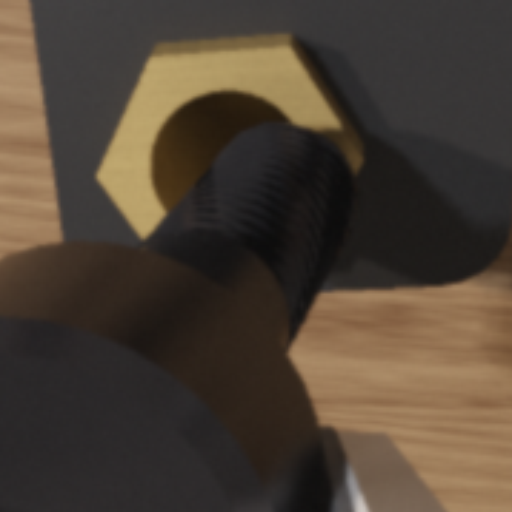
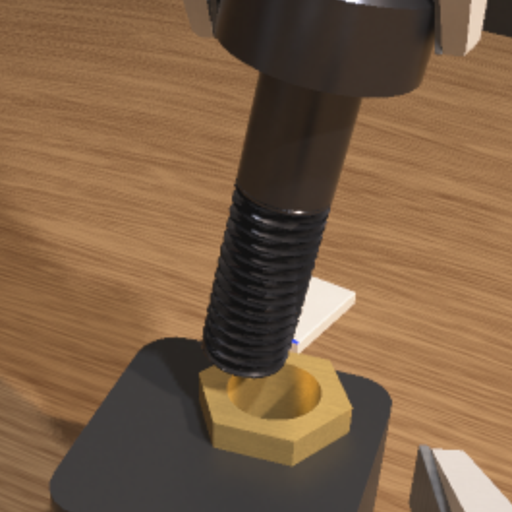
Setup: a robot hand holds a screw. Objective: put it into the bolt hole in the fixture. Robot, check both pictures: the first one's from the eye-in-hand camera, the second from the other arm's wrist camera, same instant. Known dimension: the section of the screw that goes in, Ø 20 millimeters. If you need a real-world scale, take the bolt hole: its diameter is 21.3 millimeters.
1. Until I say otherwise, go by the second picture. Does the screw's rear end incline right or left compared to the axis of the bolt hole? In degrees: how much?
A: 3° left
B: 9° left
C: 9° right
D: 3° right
C

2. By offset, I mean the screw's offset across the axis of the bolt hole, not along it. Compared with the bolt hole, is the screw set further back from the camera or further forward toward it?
Further back

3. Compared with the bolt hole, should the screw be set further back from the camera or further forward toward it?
Further forward

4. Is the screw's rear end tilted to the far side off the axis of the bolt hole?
no

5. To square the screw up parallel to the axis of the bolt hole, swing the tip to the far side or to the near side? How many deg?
5° to the near side

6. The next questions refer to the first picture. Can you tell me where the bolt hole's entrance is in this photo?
(228, 168)

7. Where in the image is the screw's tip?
(285, 195)

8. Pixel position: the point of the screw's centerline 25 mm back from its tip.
(239, 260)

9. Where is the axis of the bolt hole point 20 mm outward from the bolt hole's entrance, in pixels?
(216, 221)

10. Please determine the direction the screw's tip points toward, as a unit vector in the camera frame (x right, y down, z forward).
[0.30, -0.48, 0.82]

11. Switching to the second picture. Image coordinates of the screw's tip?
(243, 350)

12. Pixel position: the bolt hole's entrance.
(274, 389)

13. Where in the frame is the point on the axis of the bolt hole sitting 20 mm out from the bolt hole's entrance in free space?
(279, 315)

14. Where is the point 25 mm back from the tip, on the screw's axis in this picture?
(266, 260)

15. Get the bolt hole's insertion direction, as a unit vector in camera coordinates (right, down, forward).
[-0.02, 0.73, 0.69]

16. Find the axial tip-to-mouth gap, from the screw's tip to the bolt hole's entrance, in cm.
0.8

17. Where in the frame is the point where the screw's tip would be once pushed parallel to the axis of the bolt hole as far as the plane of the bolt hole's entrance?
(242, 378)

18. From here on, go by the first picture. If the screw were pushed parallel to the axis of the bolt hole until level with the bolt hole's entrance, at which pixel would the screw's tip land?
(287, 175)

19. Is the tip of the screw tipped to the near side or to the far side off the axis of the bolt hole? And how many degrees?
0°
